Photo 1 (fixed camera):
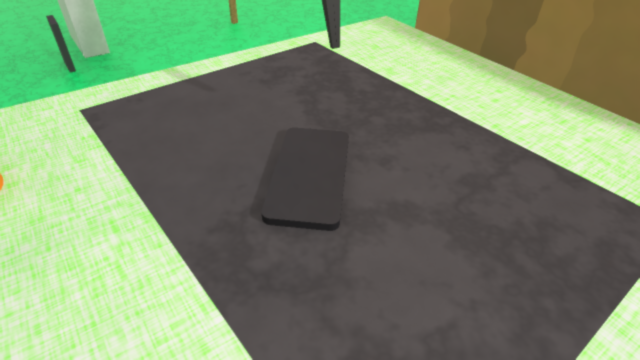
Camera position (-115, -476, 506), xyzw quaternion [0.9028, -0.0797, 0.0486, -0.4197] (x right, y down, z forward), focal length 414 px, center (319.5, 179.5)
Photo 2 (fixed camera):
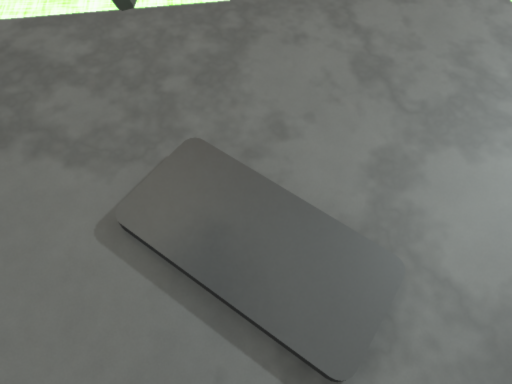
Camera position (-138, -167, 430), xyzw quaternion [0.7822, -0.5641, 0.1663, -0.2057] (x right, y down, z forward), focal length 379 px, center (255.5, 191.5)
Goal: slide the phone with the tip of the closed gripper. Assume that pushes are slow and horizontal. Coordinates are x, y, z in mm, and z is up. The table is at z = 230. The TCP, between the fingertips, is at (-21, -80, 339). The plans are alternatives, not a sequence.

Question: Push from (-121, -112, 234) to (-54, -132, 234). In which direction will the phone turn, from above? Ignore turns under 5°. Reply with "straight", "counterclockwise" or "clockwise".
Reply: clockwise

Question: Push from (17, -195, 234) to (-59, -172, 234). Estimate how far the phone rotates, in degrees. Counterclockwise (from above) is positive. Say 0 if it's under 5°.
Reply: -20

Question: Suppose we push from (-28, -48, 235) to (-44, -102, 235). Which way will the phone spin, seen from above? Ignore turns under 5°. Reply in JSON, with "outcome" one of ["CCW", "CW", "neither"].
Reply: {"outcome": "neither"}

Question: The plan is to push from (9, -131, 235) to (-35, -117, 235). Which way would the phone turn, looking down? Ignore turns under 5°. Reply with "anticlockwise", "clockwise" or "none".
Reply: anticlockwise

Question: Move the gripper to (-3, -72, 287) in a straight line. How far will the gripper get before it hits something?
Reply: All the way

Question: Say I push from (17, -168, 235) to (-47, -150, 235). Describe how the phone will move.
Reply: It slides along with almost no turn.
